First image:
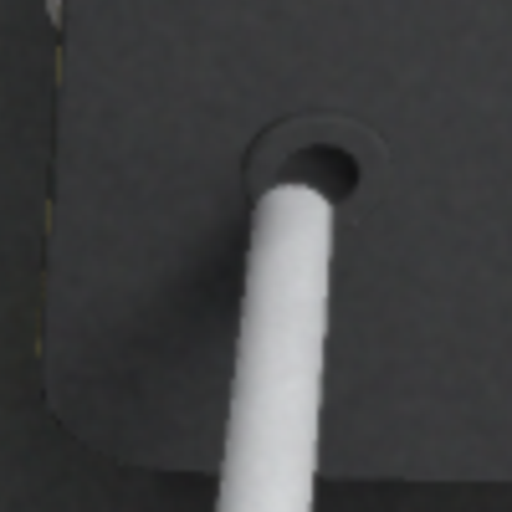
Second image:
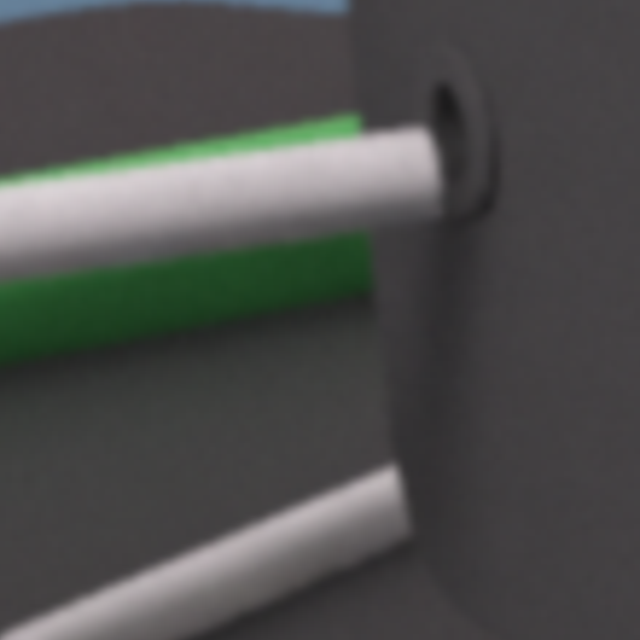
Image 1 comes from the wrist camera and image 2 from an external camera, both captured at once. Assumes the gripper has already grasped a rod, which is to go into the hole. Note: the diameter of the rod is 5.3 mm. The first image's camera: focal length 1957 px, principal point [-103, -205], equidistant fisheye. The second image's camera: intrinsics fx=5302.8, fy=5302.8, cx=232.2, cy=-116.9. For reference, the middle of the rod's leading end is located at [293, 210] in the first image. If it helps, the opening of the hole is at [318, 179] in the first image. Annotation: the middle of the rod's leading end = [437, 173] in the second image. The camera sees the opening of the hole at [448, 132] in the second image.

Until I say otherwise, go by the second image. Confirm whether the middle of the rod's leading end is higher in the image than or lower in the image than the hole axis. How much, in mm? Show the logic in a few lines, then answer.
Tip at [437, 173], hole at [448, 132]
Gap along the axis ≈ 0.4 mm
Pushed straight in, it lands at [443, 172]
Its miss has a component of 38.4 px toward the bottom of the picture
Scale that way ≈ 17.37 px/mm
Offset = 38.4 / 17.37 = 2.2 mm
Final answer: Lower, 2.2 mm
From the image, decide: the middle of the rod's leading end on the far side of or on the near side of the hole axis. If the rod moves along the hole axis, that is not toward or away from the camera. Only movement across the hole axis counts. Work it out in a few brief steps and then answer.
The second image: tip at [437, 173], hole at [448, 132]
The first image: tip at [293, 210], hole at [318, 179]
Let g be the gap along the axis, d the offset away from the second image's camera, and s the offset downward in the second image
s ≈ 2.2 mm
In the second image it looks 1.0 mm out along the axis: 0.93 g + 0.36 d = 1.0
In the first image it looks -1.9 mm across the axis (right is positive): -1.0 d - 0.06 s = -1.9
Solving: g = 0.4 mm, d = 1.8 mm
Final answer: Far side
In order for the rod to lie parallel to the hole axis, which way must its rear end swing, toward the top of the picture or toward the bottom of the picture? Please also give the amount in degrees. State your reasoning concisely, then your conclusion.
Tip at [437, 173]
20 mm back along its center line: [100, 220]
If it were straight, that would be at [110, 224]
The difference has a component of 4.9 px toward the top of the picture
At about 17.65 px/mm, that's 4.9 / 17.65 = 0.3 mm
Its rear end leans asin(0.3 / 20) = 1° that way, so its tip points toward the bottom of the picture
Final answer: Down, 1°
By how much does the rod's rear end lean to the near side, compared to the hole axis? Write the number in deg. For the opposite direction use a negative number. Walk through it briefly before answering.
If it were straight, the rod would be seen about 69° from end-on
It's seen about 76° from end-on
Its rear end leans 76 - 69 = 7° to the far side, so its tip points to the near side
Final answer: -7
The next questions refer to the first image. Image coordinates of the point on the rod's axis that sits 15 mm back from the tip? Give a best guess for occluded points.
[279, 358]
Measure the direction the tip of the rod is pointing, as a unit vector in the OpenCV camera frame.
[0.22, -0.44, 0.87]
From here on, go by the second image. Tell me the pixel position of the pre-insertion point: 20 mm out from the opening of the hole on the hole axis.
[119, 183]
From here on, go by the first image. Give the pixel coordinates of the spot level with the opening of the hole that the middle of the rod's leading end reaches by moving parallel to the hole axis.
[292, 206]
